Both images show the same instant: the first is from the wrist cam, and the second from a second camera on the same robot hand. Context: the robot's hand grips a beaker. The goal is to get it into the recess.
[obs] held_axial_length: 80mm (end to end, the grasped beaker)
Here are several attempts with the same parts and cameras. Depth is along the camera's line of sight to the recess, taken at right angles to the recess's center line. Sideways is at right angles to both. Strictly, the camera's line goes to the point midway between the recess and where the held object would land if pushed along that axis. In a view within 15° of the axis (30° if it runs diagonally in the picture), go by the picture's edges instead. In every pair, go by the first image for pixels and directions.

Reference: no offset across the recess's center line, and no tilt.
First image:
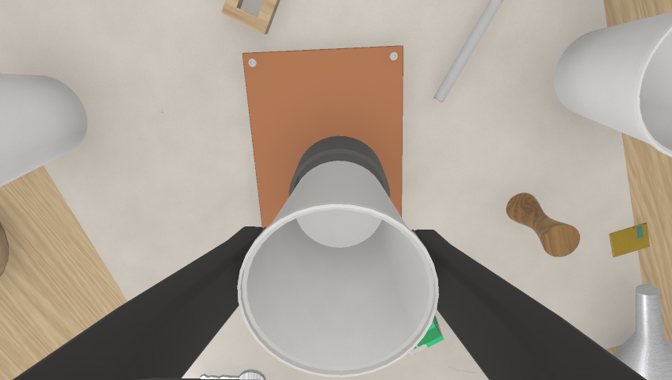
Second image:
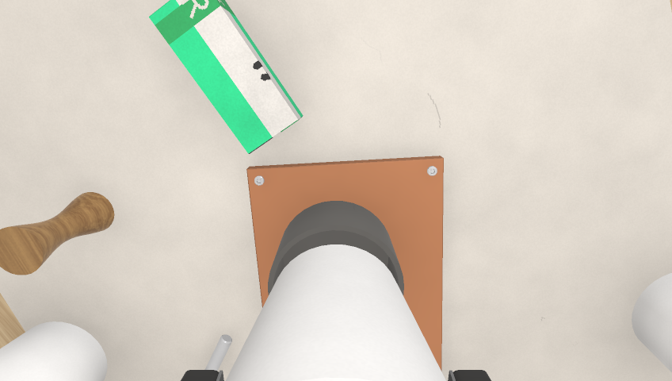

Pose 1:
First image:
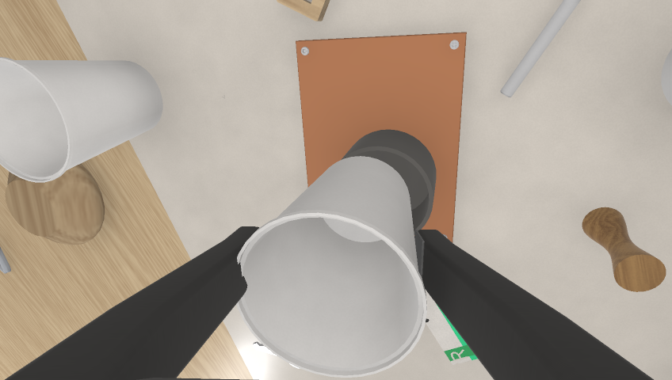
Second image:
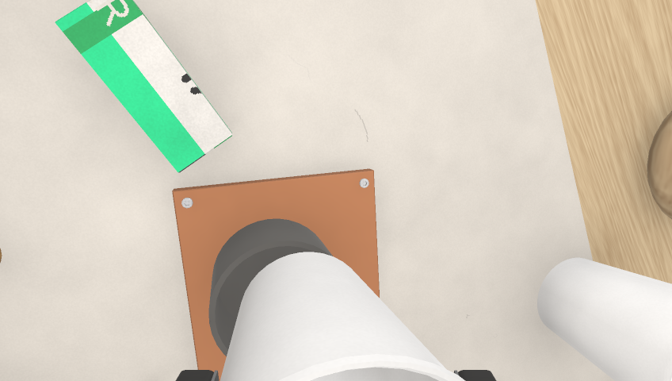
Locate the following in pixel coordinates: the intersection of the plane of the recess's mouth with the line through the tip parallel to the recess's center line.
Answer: [364, 196]

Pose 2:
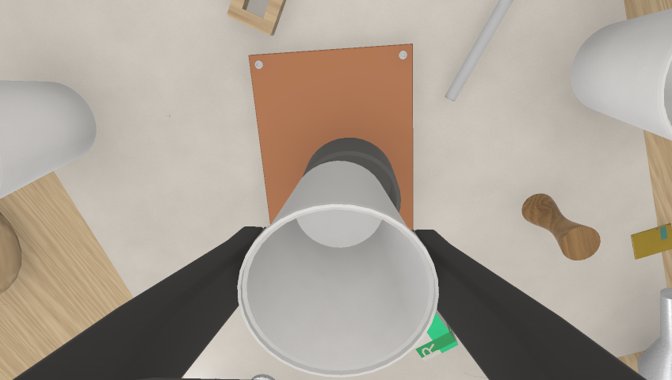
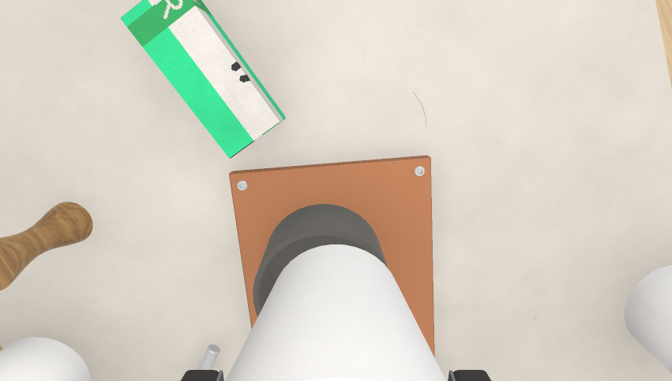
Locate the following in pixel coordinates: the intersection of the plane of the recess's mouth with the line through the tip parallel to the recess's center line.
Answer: [339, 201]

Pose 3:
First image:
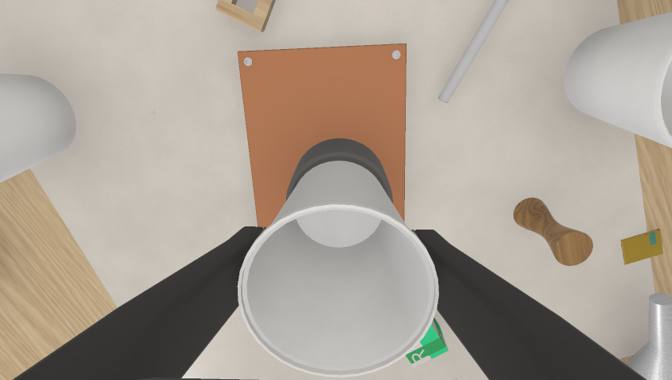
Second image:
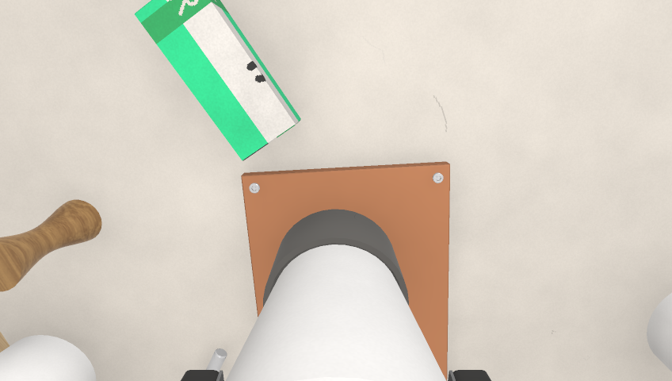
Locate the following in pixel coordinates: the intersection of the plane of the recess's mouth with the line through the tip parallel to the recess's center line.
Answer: [338, 205]
